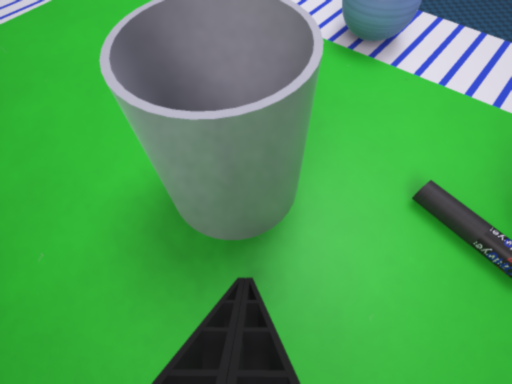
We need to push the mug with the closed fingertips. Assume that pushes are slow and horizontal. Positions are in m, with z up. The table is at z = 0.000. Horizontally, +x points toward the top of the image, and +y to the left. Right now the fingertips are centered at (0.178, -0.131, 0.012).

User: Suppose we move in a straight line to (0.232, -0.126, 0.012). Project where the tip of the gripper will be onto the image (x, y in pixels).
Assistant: (239, 201)

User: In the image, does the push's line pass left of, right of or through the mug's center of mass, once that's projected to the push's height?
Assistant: Through it

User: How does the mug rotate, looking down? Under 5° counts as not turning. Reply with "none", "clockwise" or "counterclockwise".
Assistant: none
